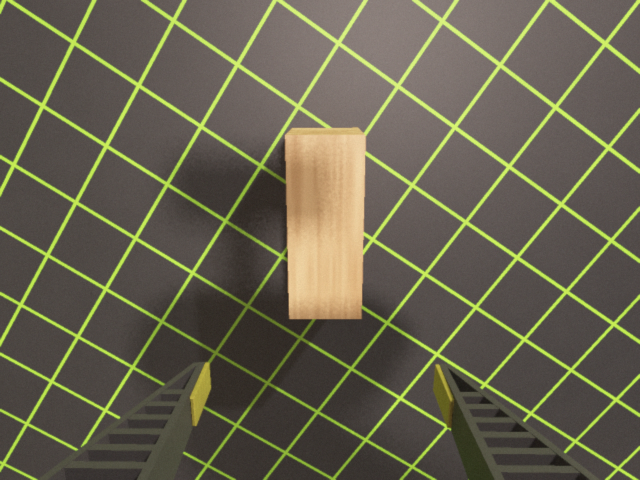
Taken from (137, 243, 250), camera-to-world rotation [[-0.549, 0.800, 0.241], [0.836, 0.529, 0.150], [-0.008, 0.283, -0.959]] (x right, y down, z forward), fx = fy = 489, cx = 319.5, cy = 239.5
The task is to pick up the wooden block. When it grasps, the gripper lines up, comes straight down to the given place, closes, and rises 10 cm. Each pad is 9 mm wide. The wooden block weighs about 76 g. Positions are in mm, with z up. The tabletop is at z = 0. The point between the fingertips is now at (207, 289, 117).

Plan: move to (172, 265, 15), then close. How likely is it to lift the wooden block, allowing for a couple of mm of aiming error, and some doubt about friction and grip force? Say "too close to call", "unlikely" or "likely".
likely
